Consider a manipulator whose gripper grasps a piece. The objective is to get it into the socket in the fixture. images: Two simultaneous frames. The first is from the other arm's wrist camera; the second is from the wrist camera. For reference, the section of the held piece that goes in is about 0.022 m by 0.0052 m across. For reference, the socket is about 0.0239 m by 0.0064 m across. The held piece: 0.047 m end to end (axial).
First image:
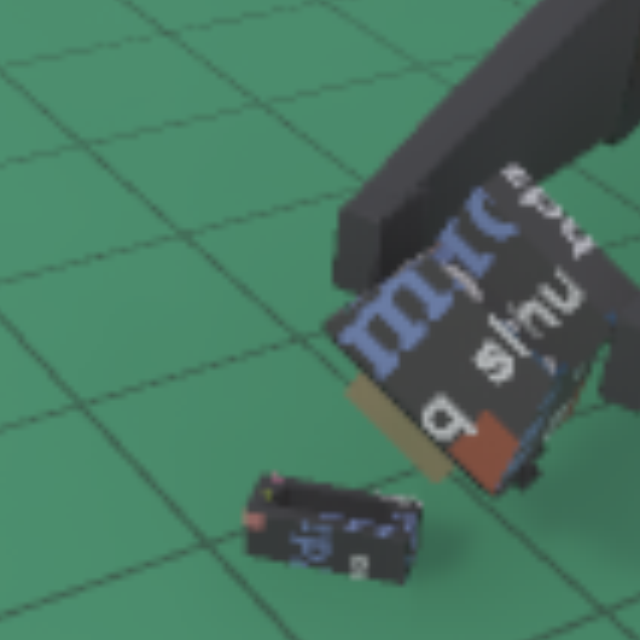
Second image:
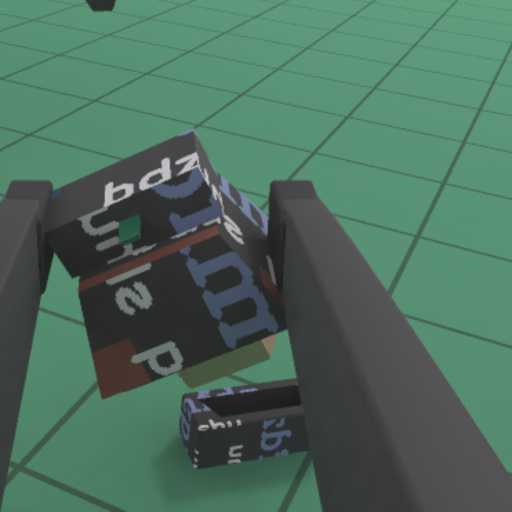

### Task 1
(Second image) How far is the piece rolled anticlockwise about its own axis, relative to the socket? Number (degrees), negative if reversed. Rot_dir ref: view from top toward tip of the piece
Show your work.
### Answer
Across its tip, its midline runs from [182, 383] to [277, 346]
Matched to the socket, that would run from [184, 393] to [273, 337]
So it's rolled about 17° clockwise
Answer: -17
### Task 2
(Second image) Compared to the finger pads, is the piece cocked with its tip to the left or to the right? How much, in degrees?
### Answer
right, 26°
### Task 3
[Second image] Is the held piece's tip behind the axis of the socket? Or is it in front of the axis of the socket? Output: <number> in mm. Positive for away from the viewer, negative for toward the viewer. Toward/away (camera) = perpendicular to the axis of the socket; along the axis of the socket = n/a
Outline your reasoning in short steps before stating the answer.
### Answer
The second image: tip at [229, 365], socket at [256, 401]
The first image: tip at [396, 433], socket at [334, 504]
Let g be the gap along the axis, d the offset away from the second image's camera, and s the offset to the right in the second image
s ≈ -6.2 mm
In the second image it looks 5.7 mm out along the axis: 0.79 g + 0.61 d + 0.01 s = 5.7
In the first image it looks 12.3 mm out along the axis: 0.8 g - 0.47 d + 0.38 s = 12.3
Solving: g = 13.6 mm, d = -8.1 mm
Answer: -8.1
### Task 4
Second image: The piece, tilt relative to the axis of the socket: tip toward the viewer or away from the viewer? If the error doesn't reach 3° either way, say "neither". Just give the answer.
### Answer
away
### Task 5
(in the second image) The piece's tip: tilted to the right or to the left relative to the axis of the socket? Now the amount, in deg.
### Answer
right, 28°
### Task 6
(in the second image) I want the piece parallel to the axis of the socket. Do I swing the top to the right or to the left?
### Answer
right
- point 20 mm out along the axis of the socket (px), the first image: [338, 406]
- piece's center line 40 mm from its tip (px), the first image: [538, 274]
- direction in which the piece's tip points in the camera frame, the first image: [-0.52, 0.50, 0.69]
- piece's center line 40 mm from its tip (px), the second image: [137, 209]
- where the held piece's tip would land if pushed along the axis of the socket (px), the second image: [222, 421]
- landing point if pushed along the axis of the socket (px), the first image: [391, 498]
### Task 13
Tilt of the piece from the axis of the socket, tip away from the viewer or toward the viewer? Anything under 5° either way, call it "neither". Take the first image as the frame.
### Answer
away
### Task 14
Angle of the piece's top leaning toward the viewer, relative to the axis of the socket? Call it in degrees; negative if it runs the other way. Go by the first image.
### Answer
10
